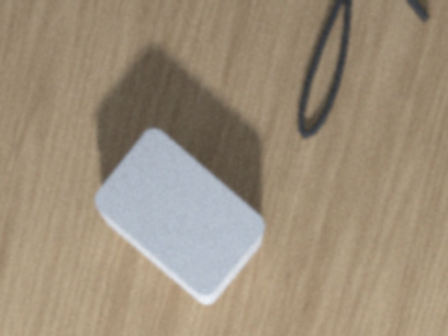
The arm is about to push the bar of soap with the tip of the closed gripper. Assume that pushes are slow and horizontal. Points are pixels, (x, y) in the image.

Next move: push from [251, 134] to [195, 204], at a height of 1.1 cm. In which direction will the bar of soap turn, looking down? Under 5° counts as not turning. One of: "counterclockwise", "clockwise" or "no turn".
no turn
